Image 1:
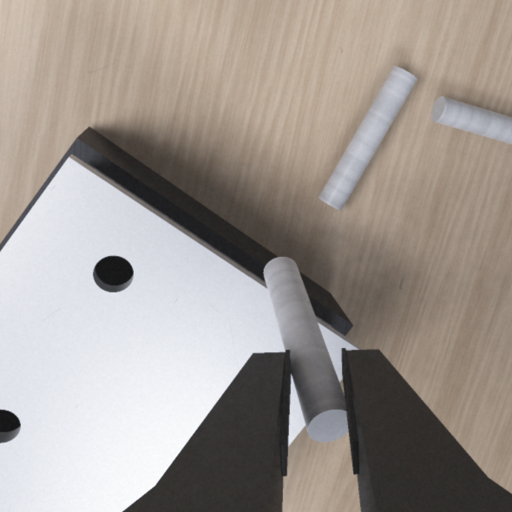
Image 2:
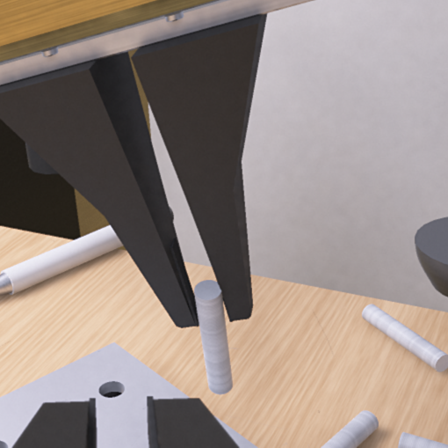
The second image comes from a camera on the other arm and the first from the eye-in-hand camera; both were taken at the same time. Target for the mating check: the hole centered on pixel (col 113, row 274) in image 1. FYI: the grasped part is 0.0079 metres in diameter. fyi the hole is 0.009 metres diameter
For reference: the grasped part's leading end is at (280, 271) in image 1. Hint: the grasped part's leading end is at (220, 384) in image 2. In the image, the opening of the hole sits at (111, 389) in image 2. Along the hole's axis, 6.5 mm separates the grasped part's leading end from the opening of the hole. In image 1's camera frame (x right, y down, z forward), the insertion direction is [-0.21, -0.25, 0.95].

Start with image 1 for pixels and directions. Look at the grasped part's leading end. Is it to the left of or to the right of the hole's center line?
Right
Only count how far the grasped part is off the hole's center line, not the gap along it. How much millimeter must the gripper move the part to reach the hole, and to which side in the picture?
37.4 mm to the left
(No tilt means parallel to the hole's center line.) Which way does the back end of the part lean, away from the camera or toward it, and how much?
Away from the camera, 16 degrees.
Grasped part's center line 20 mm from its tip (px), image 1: (299, 328)
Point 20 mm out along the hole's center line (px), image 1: (105, 309)
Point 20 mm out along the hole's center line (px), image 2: (105, 340)
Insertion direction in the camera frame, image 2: [0.11, 0.90, 0.42]
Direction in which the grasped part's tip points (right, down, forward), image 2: [0.18, 0.74, 0.64]
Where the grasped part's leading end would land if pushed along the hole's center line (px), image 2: (221, 400)
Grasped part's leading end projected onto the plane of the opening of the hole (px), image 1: (275, 261)
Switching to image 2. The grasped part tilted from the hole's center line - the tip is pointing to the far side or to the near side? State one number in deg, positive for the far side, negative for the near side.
+15
